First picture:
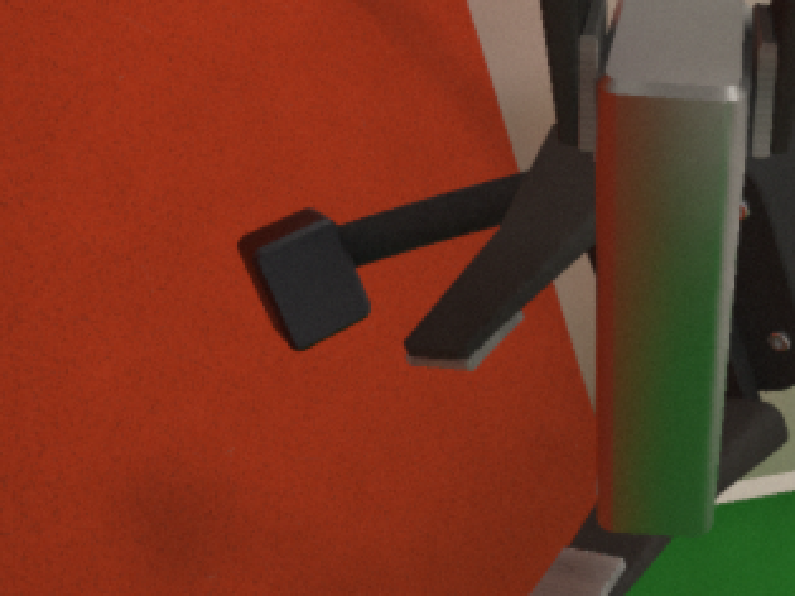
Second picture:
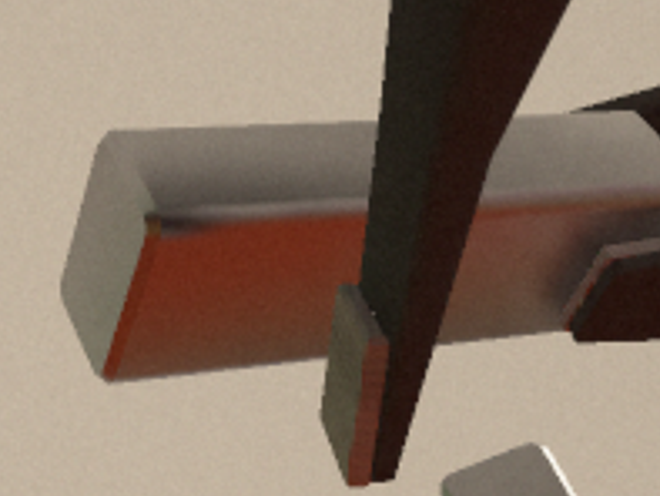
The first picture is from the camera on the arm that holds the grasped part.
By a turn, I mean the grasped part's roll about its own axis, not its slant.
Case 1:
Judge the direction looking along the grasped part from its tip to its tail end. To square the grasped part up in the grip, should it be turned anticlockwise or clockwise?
clockwise
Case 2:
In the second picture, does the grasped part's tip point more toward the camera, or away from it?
toward
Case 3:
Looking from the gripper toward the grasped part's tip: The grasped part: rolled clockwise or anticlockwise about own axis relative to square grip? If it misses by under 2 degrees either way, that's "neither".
clockwise
